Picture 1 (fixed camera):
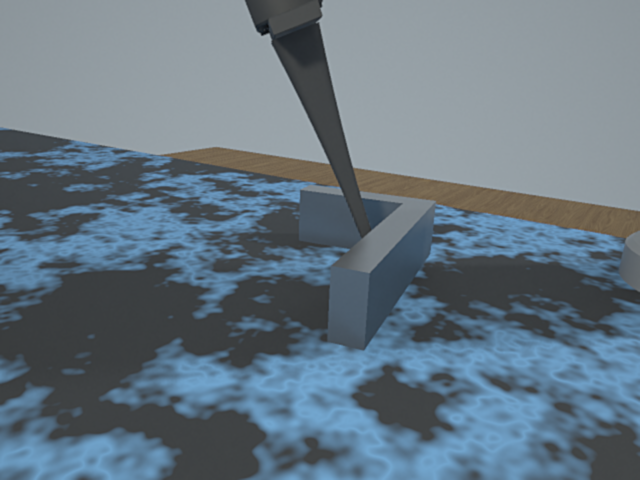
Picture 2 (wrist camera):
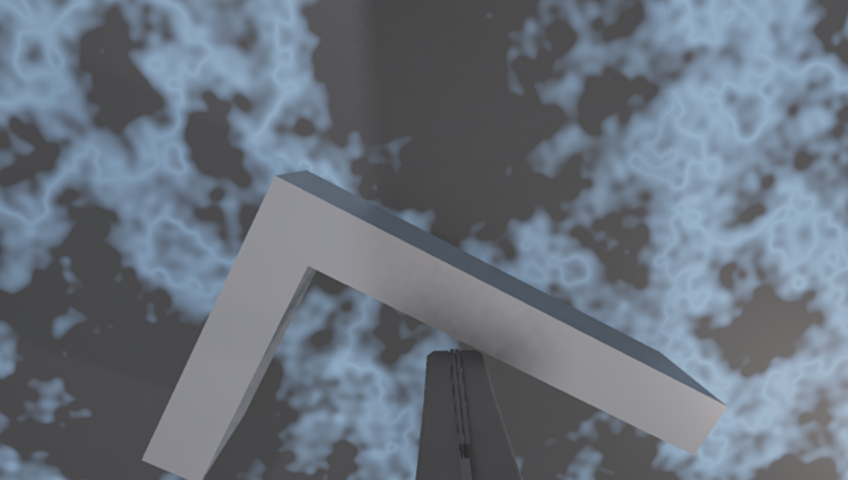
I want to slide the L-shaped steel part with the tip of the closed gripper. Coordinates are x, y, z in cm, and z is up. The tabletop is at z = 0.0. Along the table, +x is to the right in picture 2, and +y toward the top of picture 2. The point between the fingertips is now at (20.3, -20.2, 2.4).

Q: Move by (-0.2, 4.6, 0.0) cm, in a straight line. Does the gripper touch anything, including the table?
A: Yes.

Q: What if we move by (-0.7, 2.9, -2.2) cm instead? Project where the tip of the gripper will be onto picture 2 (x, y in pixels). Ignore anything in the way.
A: (423, 228)

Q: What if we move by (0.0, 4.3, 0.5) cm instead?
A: (458, 185)
